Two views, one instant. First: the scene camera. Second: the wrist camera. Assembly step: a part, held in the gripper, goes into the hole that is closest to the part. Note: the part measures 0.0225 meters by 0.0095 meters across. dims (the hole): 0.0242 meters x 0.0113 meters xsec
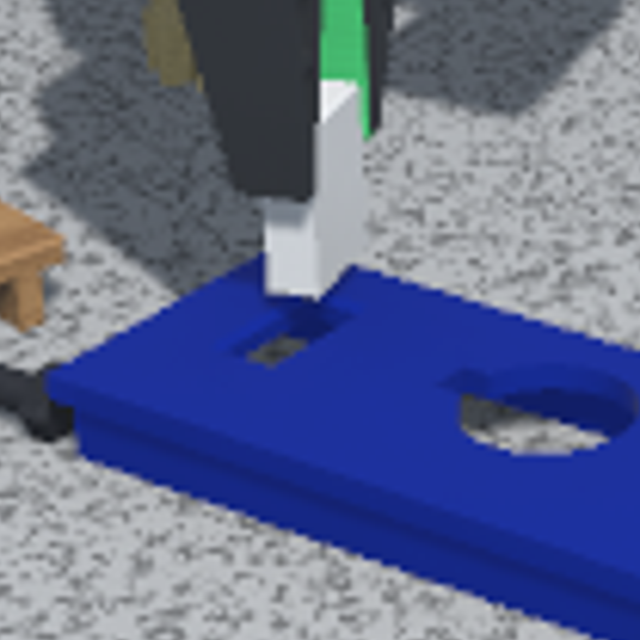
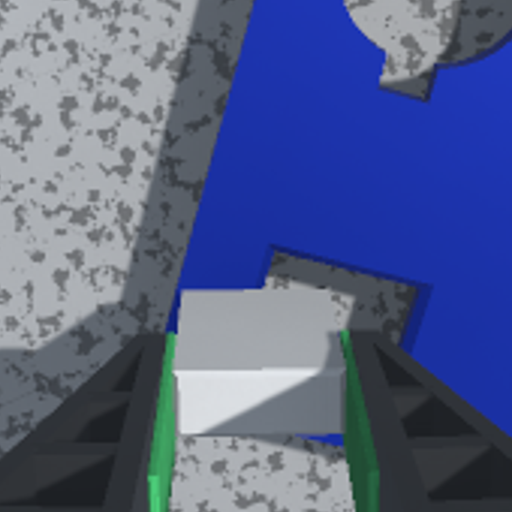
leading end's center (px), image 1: (319, 270)
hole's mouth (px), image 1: (290, 326)
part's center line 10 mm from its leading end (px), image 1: (316, 220)
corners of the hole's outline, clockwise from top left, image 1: (220, 345), (310, 292), (359, 307), (270, 361)
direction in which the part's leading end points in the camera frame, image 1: [-0.02, 0.89, 0.45]
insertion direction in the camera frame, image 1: [-0.02, 0.89, 0.45]
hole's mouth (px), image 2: (339, 306)
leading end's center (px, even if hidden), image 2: (256, 317)
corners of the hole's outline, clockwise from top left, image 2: (274, 254), (422, 291), (401, 355), (255, 319)
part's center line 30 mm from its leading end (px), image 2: (259, 396)
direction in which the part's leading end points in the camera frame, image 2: [0.02, -0.27, 0.96]
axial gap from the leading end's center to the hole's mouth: 4.7 mm
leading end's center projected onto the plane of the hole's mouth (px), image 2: (255, 306)
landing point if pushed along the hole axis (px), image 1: (321, 294)

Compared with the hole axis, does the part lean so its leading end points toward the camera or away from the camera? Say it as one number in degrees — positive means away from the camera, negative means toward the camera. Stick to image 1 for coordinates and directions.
0

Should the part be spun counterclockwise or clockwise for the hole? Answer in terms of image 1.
Clockwise

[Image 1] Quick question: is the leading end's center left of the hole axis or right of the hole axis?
right

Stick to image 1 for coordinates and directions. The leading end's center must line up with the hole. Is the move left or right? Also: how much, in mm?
left, 5.7 mm

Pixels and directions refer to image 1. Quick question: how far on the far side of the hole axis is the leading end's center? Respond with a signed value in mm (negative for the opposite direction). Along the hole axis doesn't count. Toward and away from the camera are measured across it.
11.9

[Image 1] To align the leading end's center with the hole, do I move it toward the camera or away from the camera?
toward

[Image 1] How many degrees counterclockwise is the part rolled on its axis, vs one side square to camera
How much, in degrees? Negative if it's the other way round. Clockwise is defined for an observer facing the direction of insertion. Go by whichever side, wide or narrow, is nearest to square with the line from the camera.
-25
